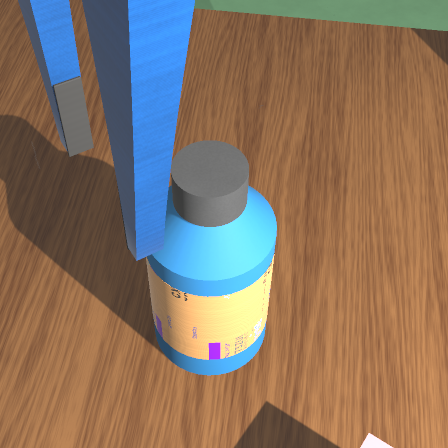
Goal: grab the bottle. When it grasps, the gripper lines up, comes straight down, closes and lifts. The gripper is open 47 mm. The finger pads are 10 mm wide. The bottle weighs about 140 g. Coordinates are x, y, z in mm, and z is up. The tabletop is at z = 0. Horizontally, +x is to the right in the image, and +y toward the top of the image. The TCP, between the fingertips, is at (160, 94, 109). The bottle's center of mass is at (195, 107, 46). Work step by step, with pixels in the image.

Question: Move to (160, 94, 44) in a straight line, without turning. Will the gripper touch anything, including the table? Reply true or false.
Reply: Path of the gripper's tip: (109, 195) to (126, 296)
Height above the table: 109 mm to 44 mm
Nothing is in the way.
Answer: false
